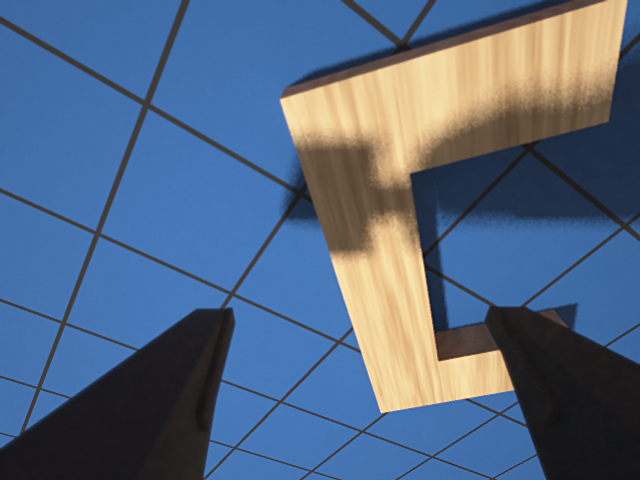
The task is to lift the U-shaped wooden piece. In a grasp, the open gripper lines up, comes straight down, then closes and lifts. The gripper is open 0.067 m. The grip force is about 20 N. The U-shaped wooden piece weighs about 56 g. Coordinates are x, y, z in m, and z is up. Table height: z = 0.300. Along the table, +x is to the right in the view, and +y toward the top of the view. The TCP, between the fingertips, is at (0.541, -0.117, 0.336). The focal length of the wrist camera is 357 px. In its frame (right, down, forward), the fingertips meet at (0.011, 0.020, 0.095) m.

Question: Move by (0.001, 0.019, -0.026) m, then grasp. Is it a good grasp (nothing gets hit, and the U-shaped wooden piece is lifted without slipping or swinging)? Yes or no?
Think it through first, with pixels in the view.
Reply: Open fingertips: (245, 207) and (469, 206)
Their height above the table: 0.011 m
Way in: clear.
The fingers overlap it by 0.003 m from their tips.
Width at the pads: 0.030 m
Once gripped, the pads press on it about 15° from head-on.
Weight: about 56 g
Center of mass: (429, 269), 0.037 m horizontally from the middle of where it's gripped
The pads can hold that.
Answer: Yes

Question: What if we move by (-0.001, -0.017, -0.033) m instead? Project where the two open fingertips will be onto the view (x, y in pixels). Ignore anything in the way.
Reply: (254, 284) and (435, 283)

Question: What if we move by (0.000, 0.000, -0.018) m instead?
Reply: (245, 272) and (462, 271)

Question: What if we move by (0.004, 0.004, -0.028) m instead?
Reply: (261, 242) and (466, 241)

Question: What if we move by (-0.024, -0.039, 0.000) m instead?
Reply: (175, 403) and (383, 401)
